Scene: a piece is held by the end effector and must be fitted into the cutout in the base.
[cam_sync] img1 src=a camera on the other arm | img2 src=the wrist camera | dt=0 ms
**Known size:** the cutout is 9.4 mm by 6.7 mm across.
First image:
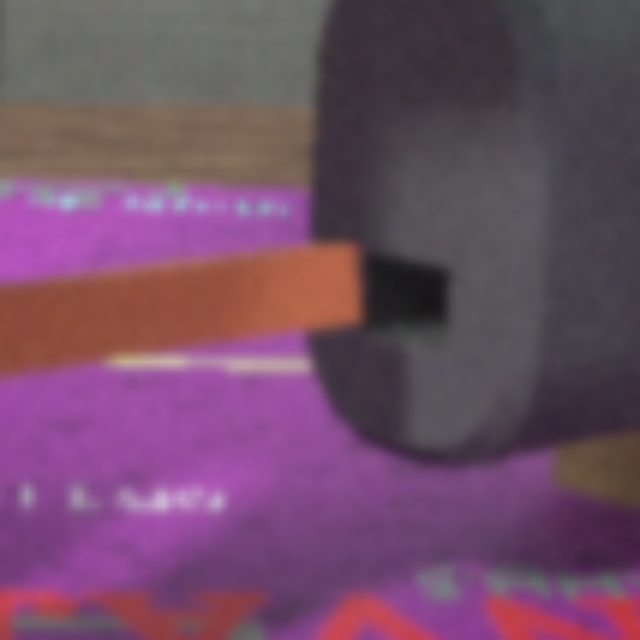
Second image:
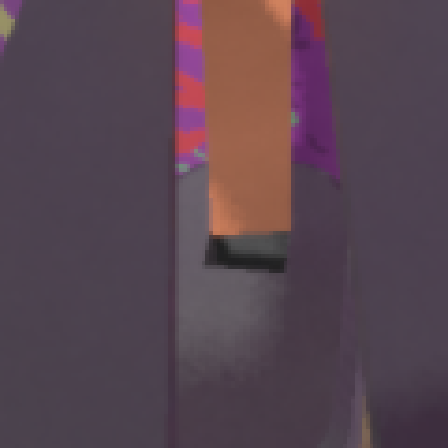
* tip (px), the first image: [322, 283]
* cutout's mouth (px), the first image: [405, 299]
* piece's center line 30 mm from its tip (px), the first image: [17, 327]
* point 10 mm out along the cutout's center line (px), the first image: [318, 312]
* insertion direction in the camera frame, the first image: [0.69, -0.04, 0.73]
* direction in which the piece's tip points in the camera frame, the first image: [0.70, -0.05, 0.71]
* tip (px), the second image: [250, 212]
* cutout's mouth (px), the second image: [248, 243]
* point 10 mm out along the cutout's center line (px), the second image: [244, 188]
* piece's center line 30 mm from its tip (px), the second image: [245, 19]
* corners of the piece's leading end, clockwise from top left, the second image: [211, 192], [287, 187], [291, 233], [212, 237]
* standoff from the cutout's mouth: 8.8 mm
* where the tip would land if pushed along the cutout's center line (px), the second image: [253, 260]
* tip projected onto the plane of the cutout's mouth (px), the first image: [398, 272]
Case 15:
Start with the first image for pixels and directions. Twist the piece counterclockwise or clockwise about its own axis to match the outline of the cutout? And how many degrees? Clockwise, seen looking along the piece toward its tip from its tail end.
clockwise, 10°
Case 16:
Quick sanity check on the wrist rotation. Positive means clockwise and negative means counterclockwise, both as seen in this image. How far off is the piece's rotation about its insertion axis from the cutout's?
-10°
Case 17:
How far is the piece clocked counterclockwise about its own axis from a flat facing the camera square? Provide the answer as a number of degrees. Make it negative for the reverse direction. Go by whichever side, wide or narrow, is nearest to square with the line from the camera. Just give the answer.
-5
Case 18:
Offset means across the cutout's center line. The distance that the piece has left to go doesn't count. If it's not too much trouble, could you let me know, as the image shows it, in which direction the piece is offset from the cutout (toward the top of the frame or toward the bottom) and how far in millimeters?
Toward the top of the frame, 2.3 mm
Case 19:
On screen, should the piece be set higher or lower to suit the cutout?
lower
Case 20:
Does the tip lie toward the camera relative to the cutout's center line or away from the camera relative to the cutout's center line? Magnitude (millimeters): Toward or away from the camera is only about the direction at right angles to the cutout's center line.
away, 0.3 mm
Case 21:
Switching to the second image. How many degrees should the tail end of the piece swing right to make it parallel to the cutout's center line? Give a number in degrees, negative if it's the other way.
-1
